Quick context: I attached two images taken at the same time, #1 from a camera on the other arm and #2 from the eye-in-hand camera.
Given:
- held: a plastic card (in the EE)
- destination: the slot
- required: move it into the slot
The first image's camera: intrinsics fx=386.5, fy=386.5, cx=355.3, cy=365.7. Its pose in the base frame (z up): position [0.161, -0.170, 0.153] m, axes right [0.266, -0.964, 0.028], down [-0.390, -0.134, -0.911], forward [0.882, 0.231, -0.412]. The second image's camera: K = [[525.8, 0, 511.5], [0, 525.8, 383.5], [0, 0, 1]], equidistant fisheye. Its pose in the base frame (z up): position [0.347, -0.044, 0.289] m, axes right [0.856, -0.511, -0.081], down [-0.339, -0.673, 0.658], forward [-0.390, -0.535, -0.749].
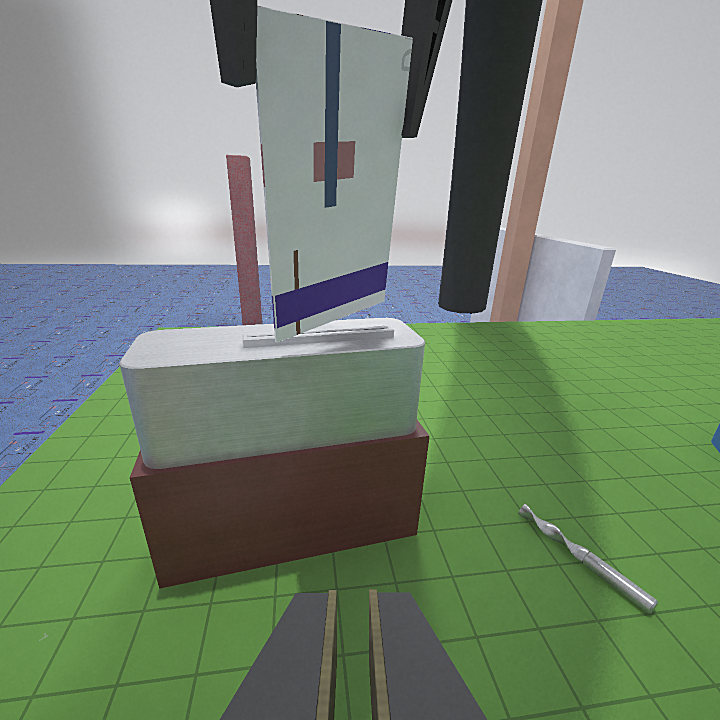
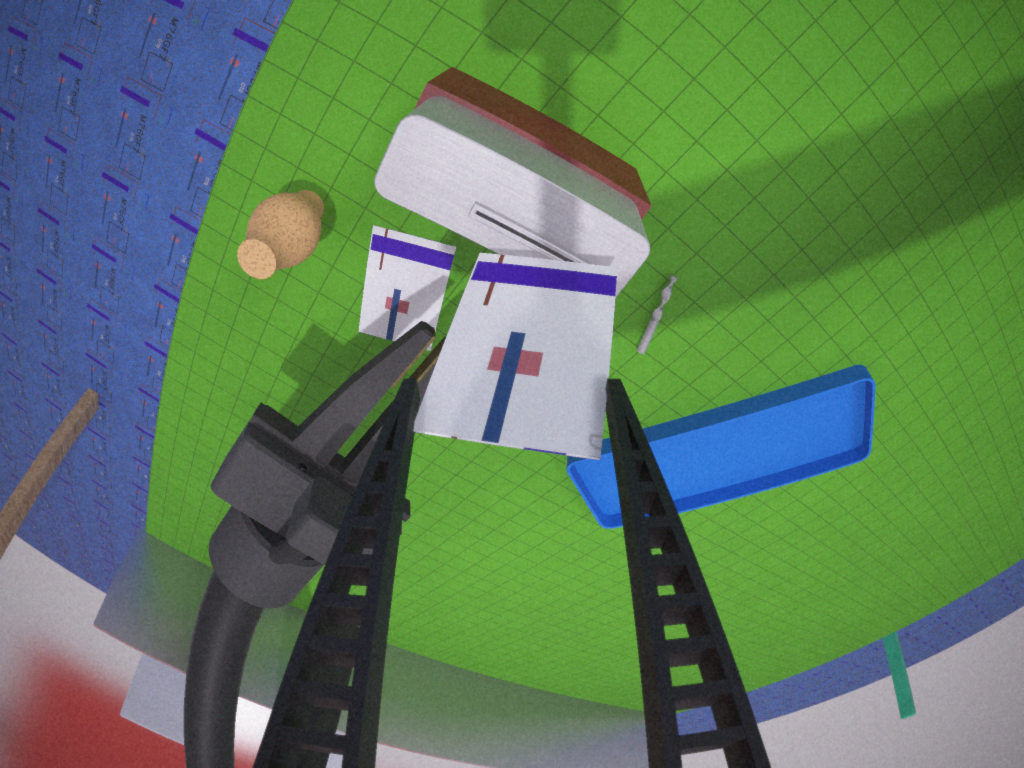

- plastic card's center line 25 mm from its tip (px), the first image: (337, 256)
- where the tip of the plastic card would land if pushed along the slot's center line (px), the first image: (335, 332)
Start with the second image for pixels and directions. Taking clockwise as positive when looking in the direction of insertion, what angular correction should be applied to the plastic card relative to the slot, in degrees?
28°
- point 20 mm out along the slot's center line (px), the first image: (320, 280)
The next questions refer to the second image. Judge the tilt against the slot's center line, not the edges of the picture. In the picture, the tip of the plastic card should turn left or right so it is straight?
left
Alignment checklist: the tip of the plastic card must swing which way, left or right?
left
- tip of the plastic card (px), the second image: (547, 259)
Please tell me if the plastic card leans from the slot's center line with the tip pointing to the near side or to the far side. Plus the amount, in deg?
9 degrees to the near side
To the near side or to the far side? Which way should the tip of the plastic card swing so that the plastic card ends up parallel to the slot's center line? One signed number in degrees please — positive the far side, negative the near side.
9
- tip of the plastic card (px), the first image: (335, 319)
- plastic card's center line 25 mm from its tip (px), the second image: (538, 301)
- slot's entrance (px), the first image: (320, 331)
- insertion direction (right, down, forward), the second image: [0.08, -0.66, 0.75]
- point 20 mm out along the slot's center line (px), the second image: (536, 269)
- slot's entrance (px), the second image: (538, 245)
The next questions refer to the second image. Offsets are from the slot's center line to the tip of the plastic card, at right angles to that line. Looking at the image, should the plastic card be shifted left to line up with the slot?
Yes
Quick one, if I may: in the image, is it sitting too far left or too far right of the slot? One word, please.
right
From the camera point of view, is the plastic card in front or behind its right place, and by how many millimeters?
Behind, 4 mm
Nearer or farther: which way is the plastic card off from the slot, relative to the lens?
Farther
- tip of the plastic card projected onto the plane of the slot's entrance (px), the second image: (548, 254)
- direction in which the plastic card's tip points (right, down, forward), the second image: [0.19, -0.76, 0.63]
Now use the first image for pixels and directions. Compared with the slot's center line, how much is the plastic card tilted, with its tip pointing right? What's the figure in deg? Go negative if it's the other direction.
-1
